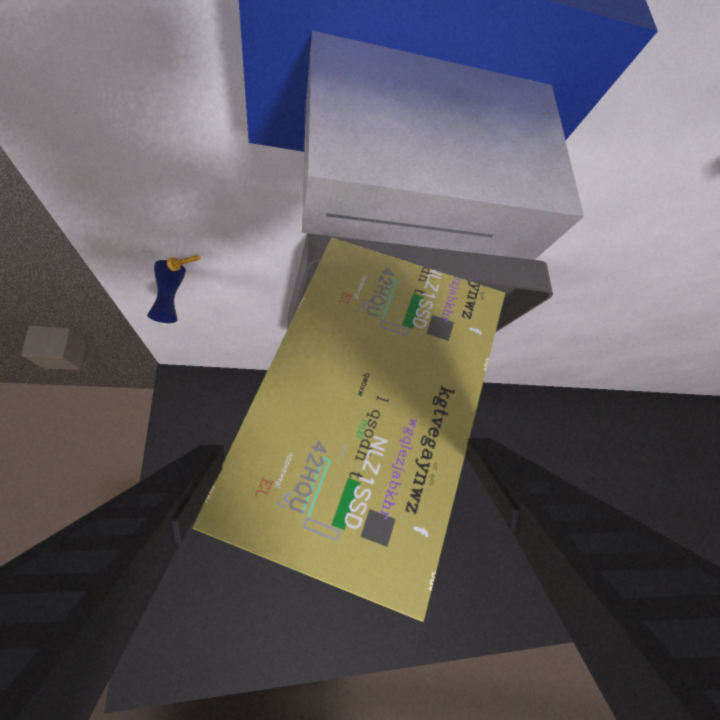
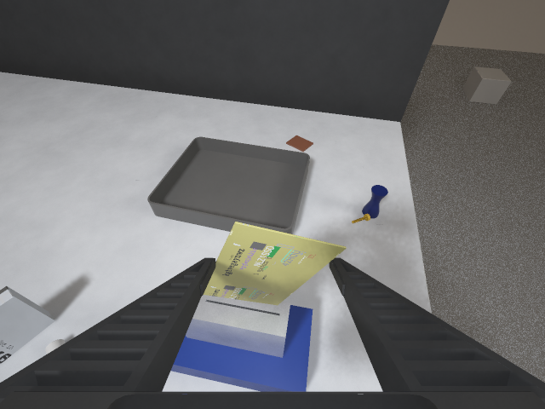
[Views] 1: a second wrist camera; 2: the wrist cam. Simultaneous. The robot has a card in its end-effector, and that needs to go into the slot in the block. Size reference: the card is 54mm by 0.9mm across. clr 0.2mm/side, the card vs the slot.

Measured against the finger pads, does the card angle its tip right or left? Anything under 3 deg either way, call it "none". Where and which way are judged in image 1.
Right

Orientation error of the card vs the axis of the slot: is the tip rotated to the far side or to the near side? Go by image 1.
Far side

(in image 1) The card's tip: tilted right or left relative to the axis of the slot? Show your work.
Tip at (416, 264)
50 mm back along its center line: (360, 420)
If it were straight, that would be at (429, 434)
The difference has a component of 66.4 px left
At about 3.93 px/mm, that's 66.4 / 3.93 = 16.9 mm
Its tail end leans asin(16.9 / 50) = 20° that way, so its tip points right
Answer: Right

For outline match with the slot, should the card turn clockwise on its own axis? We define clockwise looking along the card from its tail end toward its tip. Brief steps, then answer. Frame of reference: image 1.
Across its tip, its midline runs from (336, 239) to (500, 291)
Matched to the slot, that would run from (337, 229) to (492, 299)
So it's rolled about 11° counterclockwise
Answer: Yes

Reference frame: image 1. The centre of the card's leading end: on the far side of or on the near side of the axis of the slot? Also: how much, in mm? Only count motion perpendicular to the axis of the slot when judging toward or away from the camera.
0.0 mm

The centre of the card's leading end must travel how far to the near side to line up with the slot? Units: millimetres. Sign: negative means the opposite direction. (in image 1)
0.0
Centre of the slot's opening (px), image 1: (413, 226)
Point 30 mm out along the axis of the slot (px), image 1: (420, 314)
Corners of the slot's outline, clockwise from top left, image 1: (329, 213), (491, 234), (489, 237), (328, 216)
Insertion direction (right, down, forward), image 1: [-0.02, -0.95, 0.31]
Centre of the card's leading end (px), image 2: (240, 299)
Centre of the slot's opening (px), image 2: (242, 307)
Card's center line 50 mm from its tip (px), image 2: (266, 269)
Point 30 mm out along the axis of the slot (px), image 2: (238, 289)
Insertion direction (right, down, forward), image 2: [-0.01, 0.68, 0.74]
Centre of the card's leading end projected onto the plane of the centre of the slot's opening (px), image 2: (242, 307)
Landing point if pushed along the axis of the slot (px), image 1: (413, 226)
